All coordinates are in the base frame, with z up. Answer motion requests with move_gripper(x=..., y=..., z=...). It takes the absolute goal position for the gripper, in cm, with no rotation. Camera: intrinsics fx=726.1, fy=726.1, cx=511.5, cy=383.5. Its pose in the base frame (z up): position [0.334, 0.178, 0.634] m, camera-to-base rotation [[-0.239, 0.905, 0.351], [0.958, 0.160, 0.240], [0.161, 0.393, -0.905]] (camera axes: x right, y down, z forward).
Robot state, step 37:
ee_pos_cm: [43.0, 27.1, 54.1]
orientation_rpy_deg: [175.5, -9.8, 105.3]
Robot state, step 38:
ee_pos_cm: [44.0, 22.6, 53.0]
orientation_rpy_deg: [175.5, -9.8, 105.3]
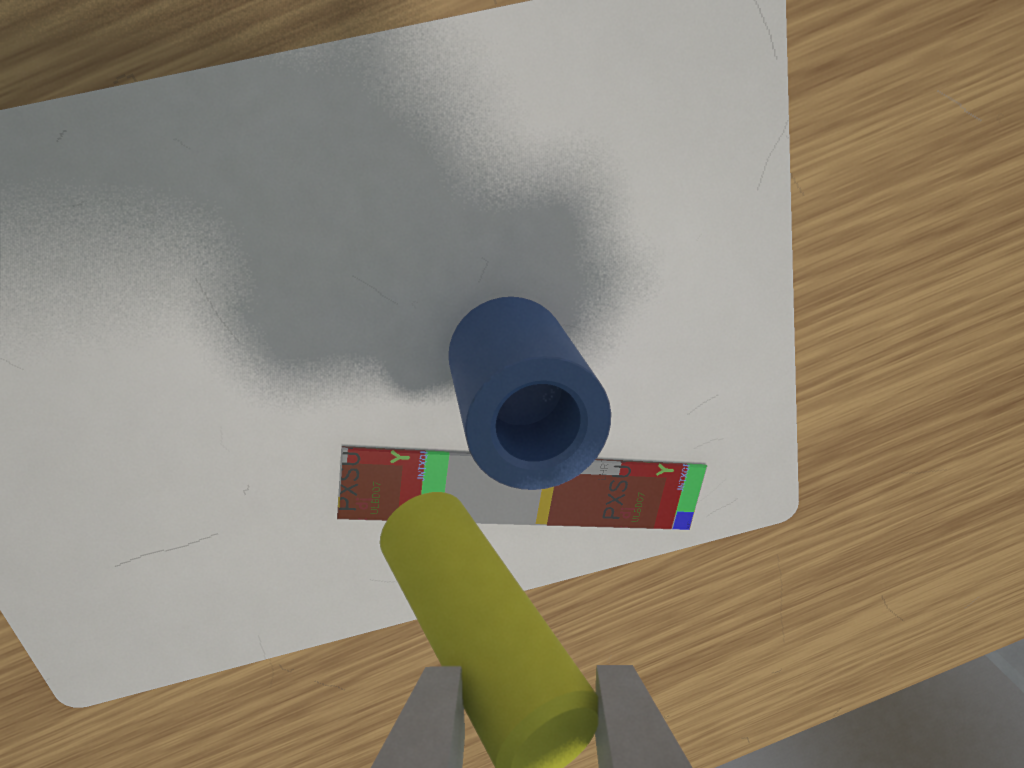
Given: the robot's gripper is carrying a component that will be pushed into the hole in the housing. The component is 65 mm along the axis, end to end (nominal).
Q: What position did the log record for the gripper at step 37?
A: [43.0, 27.1, 54.1]

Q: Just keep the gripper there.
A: move_gripper(x=44.0, y=22.6, z=53.0)

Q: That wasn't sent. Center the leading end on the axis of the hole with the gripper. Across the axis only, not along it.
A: move_gripper(x=41.6, y=25.5, z=53.0)
